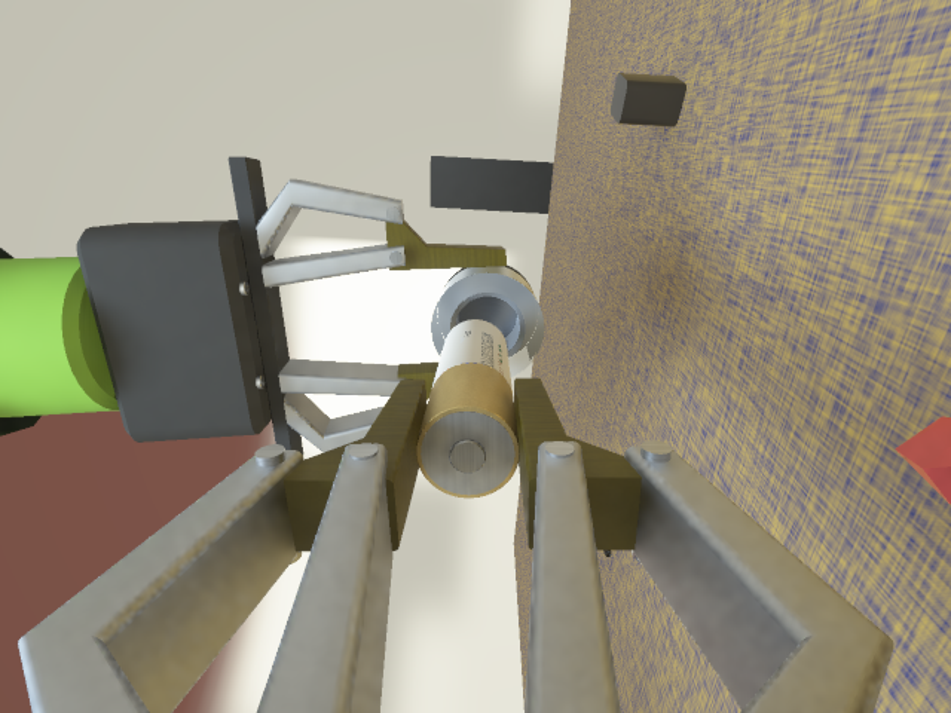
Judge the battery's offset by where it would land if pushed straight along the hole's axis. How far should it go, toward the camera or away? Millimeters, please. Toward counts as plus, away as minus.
+4.1 mm
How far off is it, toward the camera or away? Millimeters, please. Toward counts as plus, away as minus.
-4.1 mm
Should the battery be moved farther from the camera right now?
No
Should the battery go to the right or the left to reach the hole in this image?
The right
